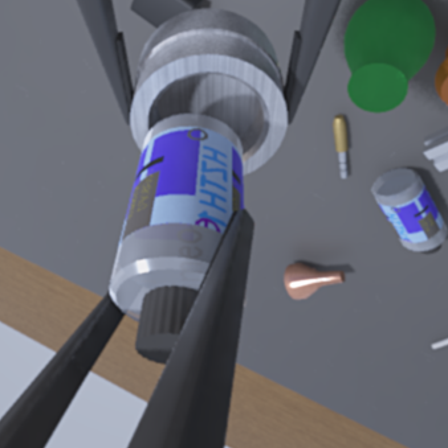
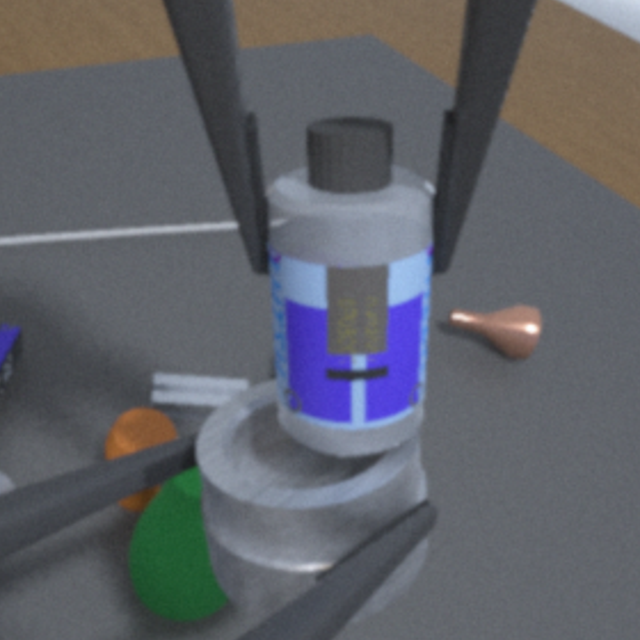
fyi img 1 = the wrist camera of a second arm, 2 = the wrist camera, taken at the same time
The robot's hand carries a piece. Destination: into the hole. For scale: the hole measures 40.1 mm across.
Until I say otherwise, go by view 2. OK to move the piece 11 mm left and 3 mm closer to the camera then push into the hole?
Not yet. Tilt the piece's rear end 3° left, pivoting on its leading end. Then make that move, and slide it straight in.
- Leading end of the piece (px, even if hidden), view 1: [193, 149]
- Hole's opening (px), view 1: [208, 125]
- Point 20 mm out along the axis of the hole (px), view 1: [208, 162]
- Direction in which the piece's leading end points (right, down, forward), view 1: [0.06, -0.66, 0.75]
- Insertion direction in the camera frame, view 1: [0.01, -0.63, 0.78]
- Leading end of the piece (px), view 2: [350, 416]
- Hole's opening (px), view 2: [307, 431]
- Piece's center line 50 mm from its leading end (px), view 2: [349, 230]
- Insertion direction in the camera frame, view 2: [0.08, 0.89, 0.45]
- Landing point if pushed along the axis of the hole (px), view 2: [350, 420]
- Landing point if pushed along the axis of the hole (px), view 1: [193, 148]

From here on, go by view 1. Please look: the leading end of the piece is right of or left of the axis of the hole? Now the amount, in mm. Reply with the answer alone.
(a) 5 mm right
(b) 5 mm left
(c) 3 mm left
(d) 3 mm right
b

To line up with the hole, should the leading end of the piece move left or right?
Right
